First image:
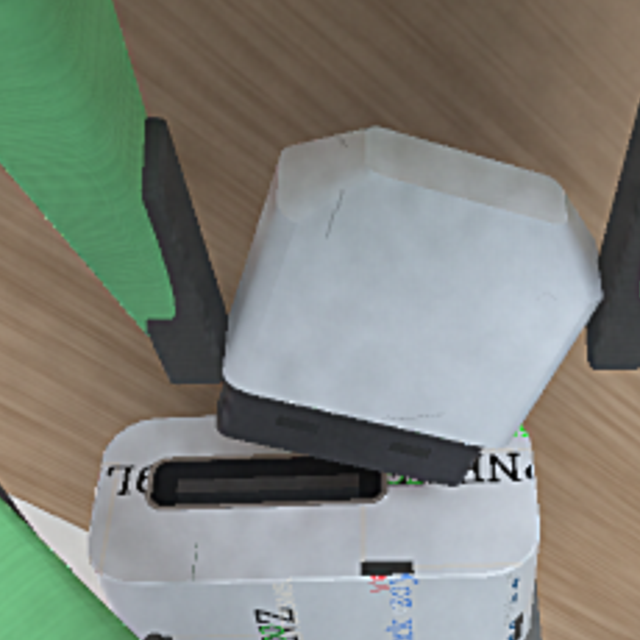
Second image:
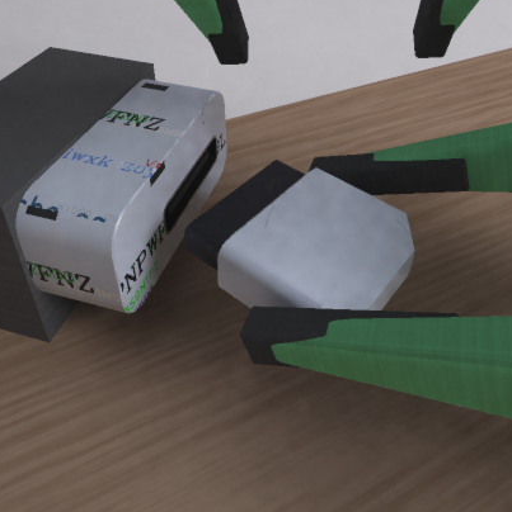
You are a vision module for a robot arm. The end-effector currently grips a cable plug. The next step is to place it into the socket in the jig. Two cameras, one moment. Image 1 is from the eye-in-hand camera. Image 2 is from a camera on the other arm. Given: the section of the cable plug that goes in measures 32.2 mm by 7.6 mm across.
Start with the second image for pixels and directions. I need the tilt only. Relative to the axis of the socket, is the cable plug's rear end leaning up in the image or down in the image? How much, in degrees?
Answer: Down, 16°
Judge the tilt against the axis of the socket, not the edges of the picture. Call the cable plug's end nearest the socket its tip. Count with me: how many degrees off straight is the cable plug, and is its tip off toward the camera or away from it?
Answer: 15 degrees, away from the camera.
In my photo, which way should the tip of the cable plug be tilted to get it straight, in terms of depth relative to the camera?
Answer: Toward the camera
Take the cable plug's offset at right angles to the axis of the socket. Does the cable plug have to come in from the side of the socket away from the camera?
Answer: No
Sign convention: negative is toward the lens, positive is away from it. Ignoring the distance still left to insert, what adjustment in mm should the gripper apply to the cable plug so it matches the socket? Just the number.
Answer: 14
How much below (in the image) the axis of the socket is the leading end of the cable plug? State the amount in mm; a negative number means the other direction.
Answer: 3
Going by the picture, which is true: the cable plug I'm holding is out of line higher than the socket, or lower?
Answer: lower
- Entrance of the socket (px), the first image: (266,480)
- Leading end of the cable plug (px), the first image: (341,441)
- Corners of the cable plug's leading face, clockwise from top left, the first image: (218,390), (459,446), (462,491), (213,436)
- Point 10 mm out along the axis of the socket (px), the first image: (257,433)
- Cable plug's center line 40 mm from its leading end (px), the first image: (463,183)
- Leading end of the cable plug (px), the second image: (234,201)
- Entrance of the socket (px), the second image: (193,181)
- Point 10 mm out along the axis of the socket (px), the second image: (228,188)
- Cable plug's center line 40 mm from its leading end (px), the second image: (384,290)
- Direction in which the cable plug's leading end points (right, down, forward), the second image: [-0.80, -0.39, 0.46]
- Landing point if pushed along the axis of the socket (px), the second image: (170,188)
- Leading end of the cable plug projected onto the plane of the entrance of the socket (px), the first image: (350,518)
